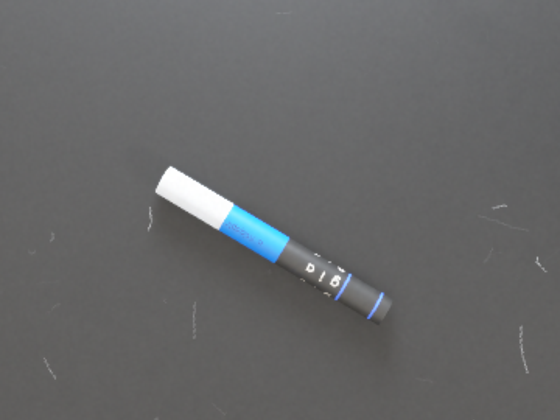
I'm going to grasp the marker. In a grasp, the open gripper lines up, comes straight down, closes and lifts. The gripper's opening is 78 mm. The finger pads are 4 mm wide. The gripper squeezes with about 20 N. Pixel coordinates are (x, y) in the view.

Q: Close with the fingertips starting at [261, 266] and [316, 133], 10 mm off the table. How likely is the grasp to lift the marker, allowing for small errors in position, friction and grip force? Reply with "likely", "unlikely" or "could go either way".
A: could go either way
